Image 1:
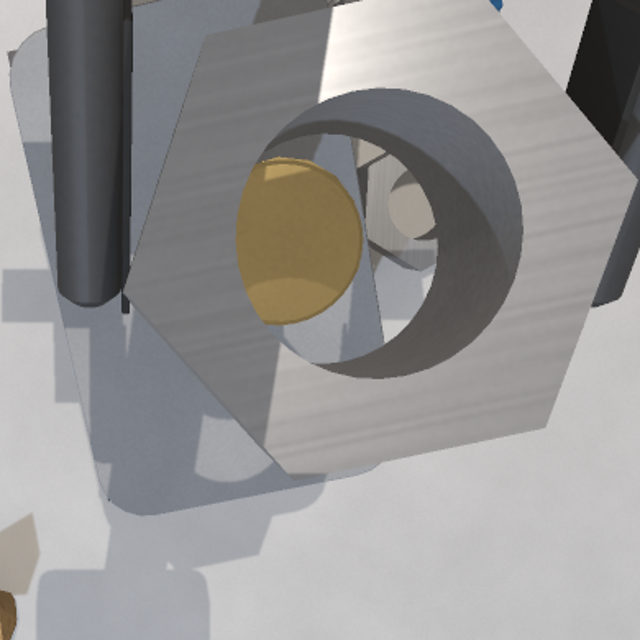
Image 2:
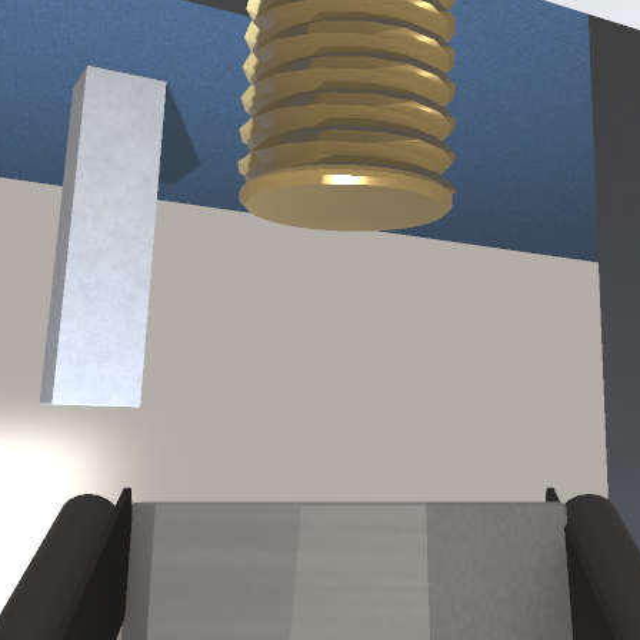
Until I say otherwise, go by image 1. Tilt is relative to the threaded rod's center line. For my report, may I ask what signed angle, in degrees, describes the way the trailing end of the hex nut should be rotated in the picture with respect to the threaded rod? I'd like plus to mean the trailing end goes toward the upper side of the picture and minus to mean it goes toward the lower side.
-5.3°
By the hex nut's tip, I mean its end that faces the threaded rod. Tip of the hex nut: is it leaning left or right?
Left.
